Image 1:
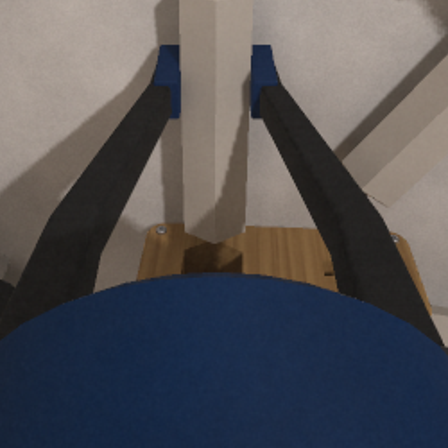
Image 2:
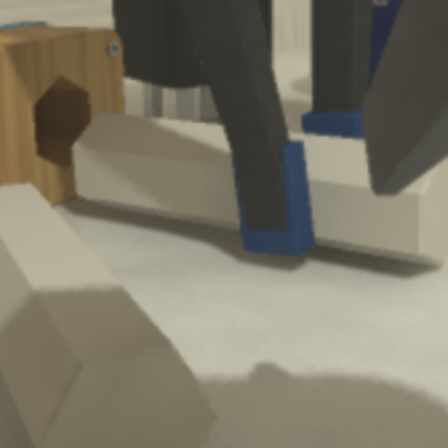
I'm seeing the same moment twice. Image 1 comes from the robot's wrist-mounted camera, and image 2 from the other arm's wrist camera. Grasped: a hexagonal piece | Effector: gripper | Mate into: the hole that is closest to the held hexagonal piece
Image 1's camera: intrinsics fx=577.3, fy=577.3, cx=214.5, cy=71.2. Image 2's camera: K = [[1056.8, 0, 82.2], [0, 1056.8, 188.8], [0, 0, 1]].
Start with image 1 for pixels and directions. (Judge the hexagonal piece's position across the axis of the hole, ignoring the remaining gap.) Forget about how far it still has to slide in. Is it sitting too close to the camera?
No

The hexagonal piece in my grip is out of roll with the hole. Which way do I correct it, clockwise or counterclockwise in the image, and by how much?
Clockwise, by 2.9°.

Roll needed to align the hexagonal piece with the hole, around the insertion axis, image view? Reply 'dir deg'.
cw 2.9

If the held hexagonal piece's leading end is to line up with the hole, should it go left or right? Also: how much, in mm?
Left, 0.7 mm

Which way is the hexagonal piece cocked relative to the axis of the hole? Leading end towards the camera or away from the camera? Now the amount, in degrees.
0.0°

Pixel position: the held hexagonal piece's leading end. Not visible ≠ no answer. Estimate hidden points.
(214, 221)

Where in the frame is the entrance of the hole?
(212, 263)

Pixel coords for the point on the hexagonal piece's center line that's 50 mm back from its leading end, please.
(215, 97)

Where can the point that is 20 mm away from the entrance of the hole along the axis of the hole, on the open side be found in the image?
(212, 218)

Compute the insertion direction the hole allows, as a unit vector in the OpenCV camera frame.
[0.00, 0.90, 0.44]

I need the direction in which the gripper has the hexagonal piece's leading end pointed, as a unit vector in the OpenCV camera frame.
[0.00, 0.90, 0.44]

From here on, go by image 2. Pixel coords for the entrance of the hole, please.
(63, 122)

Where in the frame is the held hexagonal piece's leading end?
(100, 159)

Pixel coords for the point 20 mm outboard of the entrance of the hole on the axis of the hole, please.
(125, 130)

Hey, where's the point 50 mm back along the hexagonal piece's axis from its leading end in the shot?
(278, 185)

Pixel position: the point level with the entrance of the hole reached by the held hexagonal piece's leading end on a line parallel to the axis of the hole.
(64, 154)

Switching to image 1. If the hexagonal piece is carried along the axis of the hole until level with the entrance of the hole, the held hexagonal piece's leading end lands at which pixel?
(214, 247)

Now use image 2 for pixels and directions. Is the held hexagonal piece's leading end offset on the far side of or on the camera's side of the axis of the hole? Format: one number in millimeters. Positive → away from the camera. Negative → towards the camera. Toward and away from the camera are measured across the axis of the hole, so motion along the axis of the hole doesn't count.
+1.9

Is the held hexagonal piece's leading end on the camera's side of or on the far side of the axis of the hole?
Far side

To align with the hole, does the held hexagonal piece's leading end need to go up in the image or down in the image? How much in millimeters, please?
Up, 7.7 mm
